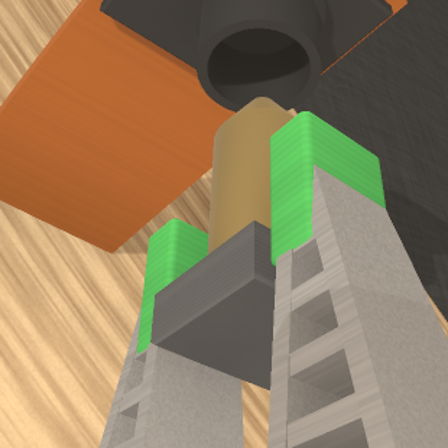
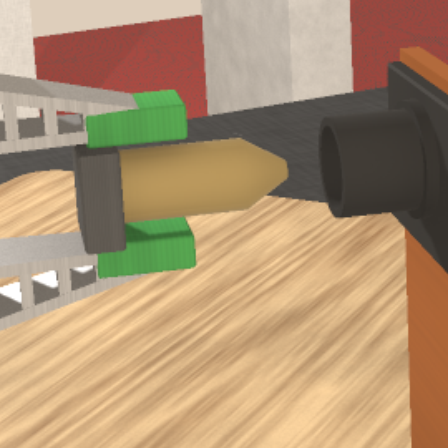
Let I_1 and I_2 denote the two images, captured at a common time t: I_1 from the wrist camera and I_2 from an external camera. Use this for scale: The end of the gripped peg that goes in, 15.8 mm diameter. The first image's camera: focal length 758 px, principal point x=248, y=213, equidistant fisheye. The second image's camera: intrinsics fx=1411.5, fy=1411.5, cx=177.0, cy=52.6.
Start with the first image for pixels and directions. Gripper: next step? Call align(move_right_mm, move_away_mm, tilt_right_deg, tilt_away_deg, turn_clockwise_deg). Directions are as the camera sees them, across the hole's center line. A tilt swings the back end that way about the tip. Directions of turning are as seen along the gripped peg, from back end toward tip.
align(-0.6, 0.5, 0, 0, 0)
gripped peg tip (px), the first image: x=262, y=106
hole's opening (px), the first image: x=259, y=70
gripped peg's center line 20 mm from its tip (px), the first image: x=262, y=194
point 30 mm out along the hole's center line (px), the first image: x=259, y=194
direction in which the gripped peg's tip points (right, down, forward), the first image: [0.01, -0.76, 0.64]
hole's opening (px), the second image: x=331, y=167
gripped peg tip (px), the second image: x=285, y=169
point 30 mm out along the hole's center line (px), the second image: x=197, y=181
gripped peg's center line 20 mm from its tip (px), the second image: x=196, y=178
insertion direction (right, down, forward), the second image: [0.99, -0.09, 0.13]
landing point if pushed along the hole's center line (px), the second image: x=331, y=164
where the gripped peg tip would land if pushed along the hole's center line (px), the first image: x=262, y=68
